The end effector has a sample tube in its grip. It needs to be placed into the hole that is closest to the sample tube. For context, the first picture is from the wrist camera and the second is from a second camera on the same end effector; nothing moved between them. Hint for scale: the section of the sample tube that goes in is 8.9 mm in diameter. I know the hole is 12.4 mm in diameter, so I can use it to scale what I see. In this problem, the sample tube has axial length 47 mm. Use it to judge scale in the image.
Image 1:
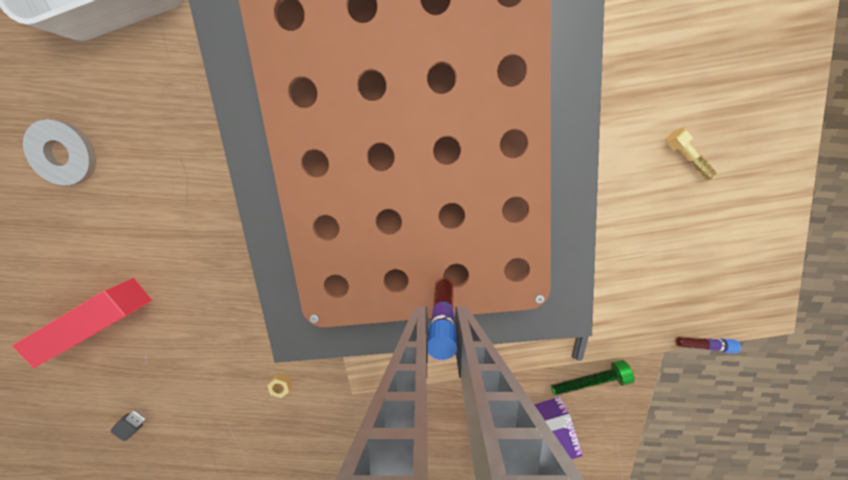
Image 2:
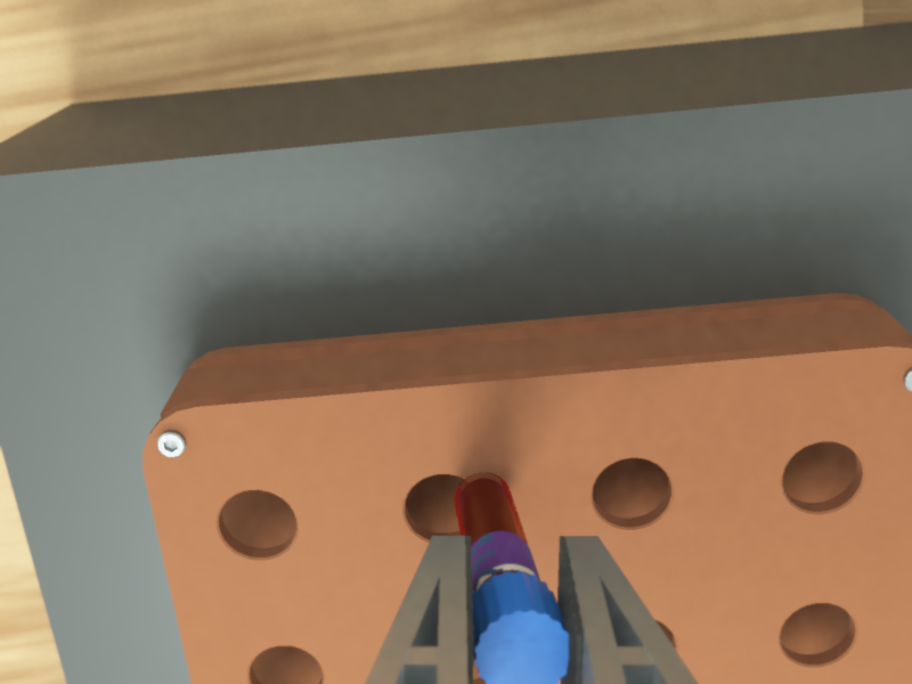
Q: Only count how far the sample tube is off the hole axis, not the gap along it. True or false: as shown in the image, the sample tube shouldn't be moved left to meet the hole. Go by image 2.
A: False

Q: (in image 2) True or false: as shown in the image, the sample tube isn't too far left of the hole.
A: True

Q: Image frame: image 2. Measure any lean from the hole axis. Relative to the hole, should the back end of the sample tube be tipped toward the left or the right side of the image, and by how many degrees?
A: Toward the left side, 5 degrees

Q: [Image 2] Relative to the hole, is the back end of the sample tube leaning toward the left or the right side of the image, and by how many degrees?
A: Toward the right side, 5 degrees

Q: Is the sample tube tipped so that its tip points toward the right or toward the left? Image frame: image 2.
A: Its tip points toward the left.

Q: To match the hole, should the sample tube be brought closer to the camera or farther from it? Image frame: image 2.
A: Farther

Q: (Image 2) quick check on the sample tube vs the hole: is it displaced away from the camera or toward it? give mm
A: toward the camera, 3.5 mm

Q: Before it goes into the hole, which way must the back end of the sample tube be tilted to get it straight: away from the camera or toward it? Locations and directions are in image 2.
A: The back end must be tilted 7° away from the camera.

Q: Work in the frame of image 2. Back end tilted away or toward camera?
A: toward

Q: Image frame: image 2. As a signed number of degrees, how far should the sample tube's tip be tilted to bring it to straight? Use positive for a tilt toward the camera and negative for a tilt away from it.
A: +7°
